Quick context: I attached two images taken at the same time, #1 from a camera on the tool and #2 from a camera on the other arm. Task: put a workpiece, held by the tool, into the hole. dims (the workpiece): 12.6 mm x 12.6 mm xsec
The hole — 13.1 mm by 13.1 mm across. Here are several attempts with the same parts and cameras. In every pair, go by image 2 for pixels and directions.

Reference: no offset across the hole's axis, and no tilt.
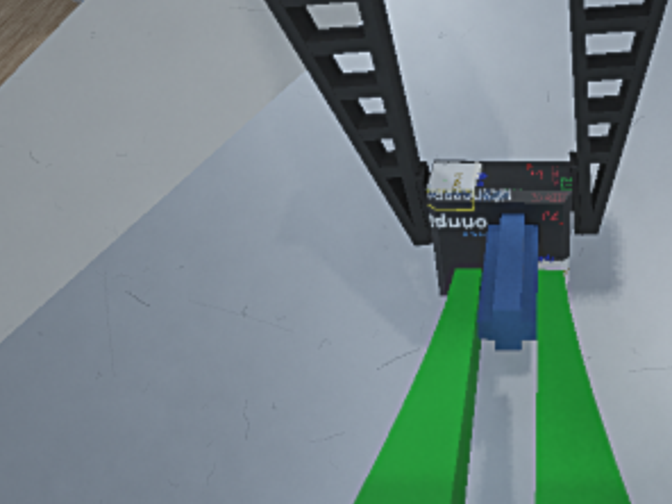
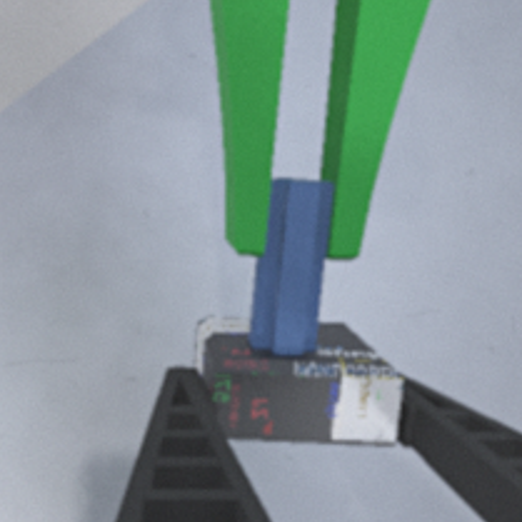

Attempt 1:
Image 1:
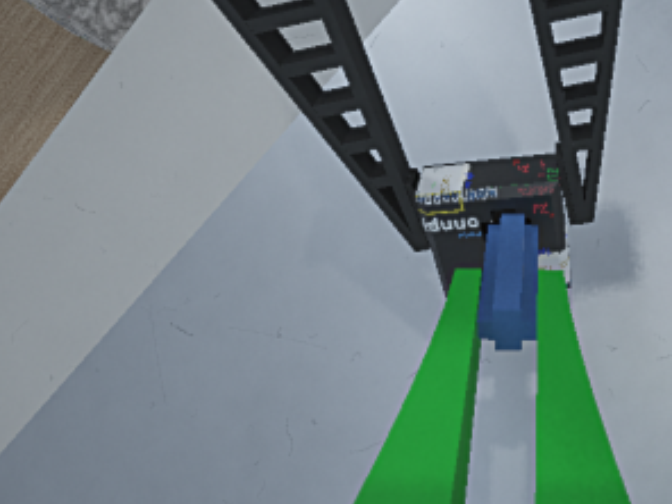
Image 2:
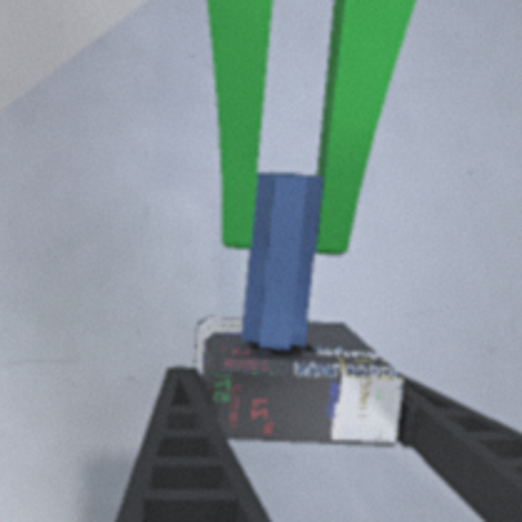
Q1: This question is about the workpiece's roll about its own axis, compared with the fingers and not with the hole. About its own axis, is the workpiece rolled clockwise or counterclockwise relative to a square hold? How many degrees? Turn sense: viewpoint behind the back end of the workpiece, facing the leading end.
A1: 0°
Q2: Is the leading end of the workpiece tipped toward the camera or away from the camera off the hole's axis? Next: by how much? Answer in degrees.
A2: 0°
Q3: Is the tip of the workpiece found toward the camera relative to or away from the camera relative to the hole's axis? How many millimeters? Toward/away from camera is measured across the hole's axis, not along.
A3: Away, 0.2 mm
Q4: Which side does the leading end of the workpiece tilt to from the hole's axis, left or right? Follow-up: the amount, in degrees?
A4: 0°
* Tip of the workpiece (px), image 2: (272, 339)
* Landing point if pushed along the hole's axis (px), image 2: (272, 344)
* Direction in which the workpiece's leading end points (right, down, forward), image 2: [-0.05, 0.97, 0.23]
